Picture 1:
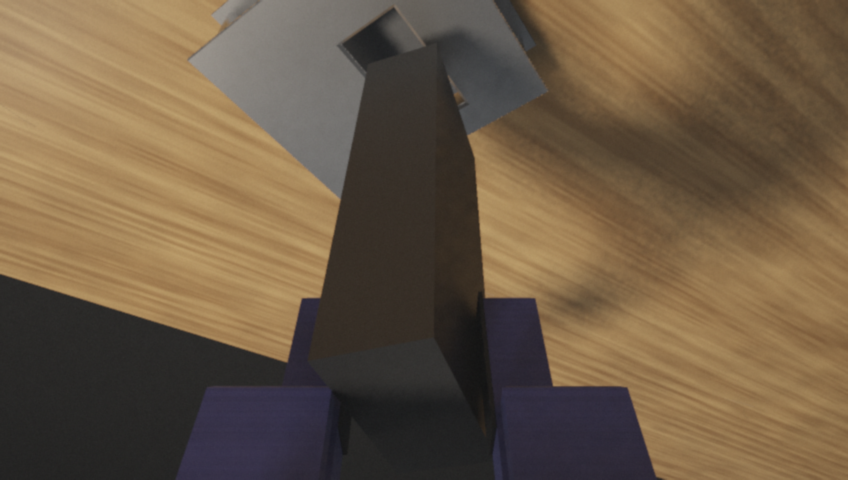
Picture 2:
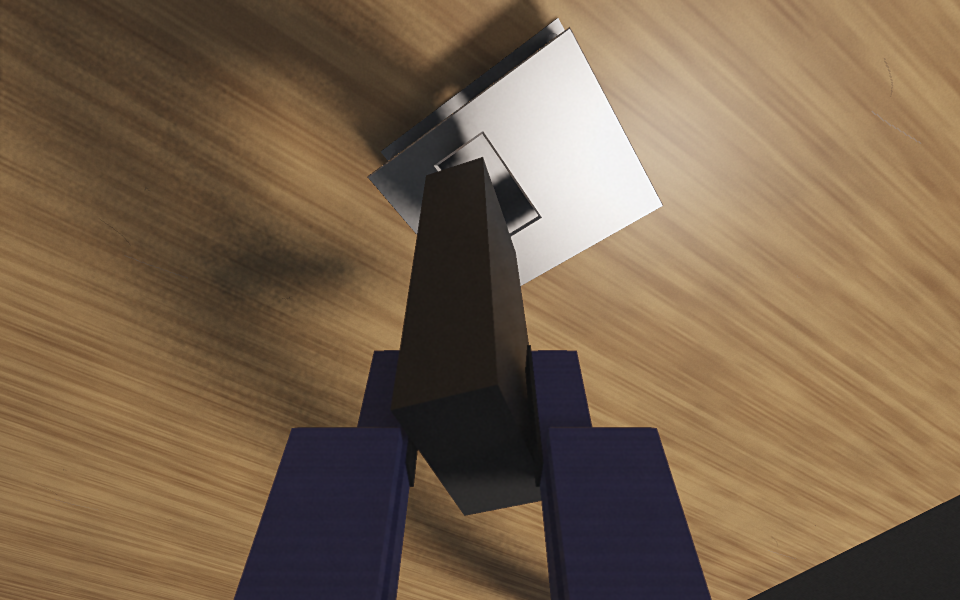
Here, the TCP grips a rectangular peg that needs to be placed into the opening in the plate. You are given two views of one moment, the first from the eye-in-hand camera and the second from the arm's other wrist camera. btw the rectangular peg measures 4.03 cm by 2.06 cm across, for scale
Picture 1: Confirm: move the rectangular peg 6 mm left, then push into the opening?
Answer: No. Swing the rectangular peg's tail end 4° farther from the camera, pivoting on its tip. Roll it 16° counterclockwise, as seen from its tail end. Then make that move, and push it straight in.

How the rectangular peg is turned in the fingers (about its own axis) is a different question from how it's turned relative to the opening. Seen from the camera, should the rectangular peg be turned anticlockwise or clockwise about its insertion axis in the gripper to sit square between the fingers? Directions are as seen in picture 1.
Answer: Clockwise

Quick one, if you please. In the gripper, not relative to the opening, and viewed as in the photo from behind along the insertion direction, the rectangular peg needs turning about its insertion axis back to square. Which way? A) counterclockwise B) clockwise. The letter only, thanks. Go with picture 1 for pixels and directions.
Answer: B
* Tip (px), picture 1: [424, 113]
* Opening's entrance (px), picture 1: [405, 75]
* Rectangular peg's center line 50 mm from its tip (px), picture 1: [420, 222]
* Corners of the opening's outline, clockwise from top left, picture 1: [340, 45], [393, 8], [465, 103], [415, 132]
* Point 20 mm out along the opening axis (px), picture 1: [404, 110]
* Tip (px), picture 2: [473, 216]
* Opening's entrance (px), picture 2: [489, 192]
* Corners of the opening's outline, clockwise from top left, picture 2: [437, 166], [482, 134], [538, 217], [496, 243]
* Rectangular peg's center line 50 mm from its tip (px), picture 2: [475, 301]
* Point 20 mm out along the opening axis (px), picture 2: [490, 213]
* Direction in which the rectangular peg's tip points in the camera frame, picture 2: [-0.02, -0.62, 0.78]
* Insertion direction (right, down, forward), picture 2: [0.00, -0.57, 0.82]
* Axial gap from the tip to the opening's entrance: 22 mm
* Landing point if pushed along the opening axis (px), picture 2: [474, 192]
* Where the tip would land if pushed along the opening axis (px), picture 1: [424, 75]
